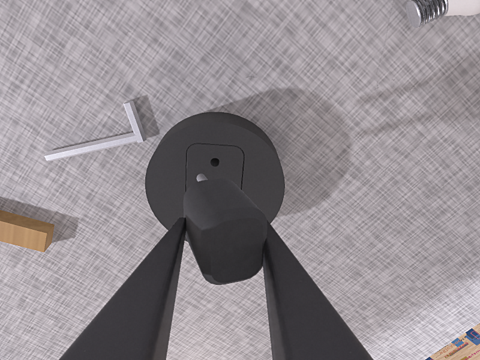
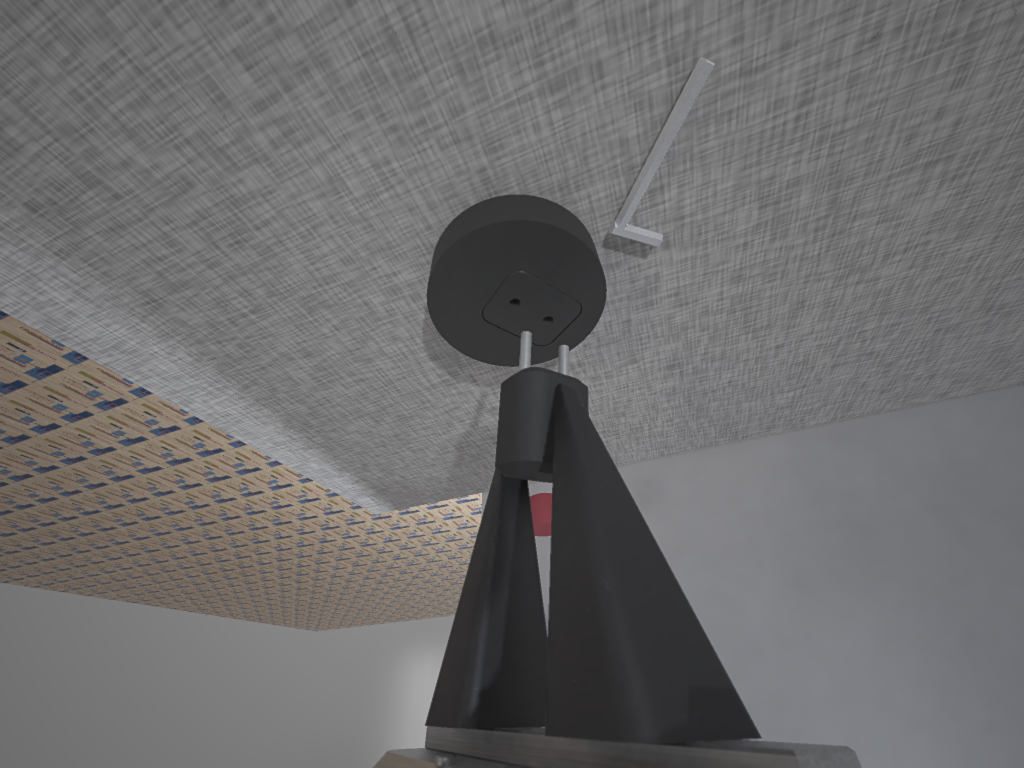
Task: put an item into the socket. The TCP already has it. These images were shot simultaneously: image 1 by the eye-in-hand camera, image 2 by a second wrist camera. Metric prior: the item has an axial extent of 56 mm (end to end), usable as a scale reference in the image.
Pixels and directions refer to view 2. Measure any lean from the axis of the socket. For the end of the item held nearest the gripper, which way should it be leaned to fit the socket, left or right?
right
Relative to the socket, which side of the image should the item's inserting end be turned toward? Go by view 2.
Left
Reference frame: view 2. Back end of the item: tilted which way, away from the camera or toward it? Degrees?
Away from the camera, 18°
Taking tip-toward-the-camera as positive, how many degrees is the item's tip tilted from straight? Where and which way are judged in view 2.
18 degrees
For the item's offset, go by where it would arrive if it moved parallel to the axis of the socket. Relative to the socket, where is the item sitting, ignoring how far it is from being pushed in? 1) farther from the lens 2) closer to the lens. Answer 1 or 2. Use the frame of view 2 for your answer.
2
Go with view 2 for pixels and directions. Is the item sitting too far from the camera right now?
No
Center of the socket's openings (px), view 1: (214, 177)
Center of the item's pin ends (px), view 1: (200, 195)
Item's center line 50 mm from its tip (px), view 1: (232, 243)
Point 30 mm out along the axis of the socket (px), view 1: (211, 203)
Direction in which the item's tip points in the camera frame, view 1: [-0.34, -0.33, 0.88]
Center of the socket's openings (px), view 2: (531, 312)
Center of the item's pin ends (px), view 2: (545, 339)
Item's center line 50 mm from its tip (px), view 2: (542, 461)
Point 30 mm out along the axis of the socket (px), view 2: (537, 359)
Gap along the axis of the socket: 23.4 mm
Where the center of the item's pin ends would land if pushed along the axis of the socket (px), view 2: (540, 304)
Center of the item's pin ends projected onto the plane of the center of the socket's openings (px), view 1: (204, 176)
